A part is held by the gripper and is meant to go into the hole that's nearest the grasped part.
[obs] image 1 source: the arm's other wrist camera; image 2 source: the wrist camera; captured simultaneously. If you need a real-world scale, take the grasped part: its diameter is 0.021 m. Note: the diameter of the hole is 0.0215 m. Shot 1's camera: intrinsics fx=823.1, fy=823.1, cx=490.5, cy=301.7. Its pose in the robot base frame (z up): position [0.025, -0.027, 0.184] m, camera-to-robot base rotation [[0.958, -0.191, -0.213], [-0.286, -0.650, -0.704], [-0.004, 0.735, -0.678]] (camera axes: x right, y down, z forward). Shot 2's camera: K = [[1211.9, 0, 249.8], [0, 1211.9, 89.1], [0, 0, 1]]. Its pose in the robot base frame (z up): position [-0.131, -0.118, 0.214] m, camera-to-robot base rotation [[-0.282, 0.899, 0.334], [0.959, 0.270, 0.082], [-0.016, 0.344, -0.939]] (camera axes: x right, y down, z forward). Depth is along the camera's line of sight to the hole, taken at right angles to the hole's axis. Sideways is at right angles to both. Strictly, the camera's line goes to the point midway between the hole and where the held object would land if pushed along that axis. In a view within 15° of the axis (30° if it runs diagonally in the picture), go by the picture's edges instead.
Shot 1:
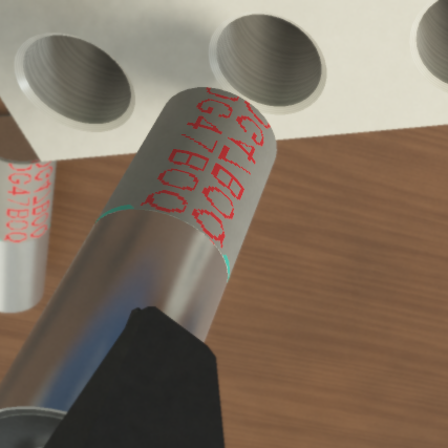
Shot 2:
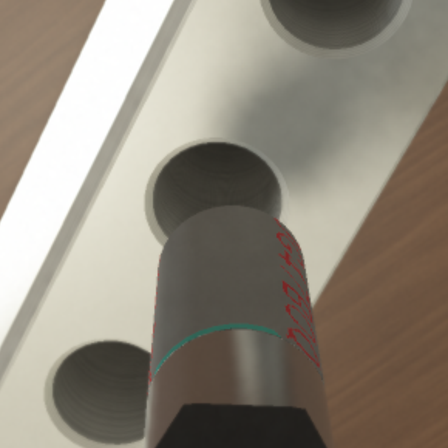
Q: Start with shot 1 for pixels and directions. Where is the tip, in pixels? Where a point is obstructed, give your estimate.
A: [219, 136]
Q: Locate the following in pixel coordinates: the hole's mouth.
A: [268, 65]
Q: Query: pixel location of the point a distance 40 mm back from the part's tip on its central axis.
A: [145, 290]
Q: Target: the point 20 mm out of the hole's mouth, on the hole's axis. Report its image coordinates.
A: [248, 122]
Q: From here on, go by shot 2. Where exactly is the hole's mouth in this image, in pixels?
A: [217, 205]
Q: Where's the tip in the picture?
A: [231, 271]
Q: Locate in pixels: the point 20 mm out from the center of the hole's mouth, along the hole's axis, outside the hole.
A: [211, 263]
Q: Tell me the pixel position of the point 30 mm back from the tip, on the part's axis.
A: [236, 389]
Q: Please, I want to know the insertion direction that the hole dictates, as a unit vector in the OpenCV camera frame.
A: [0.02, -0.34, 0.94]
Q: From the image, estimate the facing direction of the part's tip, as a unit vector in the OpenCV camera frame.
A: [-0.03, -0.33, 0.94]
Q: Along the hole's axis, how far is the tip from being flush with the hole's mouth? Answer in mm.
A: 26.5 mm
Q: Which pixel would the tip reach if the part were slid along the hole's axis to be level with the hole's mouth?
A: [236, 192]
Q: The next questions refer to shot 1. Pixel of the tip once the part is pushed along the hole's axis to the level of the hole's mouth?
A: [248, 59]
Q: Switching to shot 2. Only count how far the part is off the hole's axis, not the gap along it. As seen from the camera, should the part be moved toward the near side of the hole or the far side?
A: far
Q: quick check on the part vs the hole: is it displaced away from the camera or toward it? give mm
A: toward the camera, 2.5 mm
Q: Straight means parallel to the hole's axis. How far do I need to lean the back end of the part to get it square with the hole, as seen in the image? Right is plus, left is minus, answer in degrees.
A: -3°
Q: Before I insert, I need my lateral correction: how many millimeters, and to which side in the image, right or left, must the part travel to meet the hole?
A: 3.0 mm, left
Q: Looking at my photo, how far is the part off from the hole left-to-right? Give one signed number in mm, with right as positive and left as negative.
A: +3.0 mm
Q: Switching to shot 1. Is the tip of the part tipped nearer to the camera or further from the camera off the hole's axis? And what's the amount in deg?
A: further, 1°
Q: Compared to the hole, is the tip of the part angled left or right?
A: Right.
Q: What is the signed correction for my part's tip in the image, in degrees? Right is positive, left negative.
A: -3°
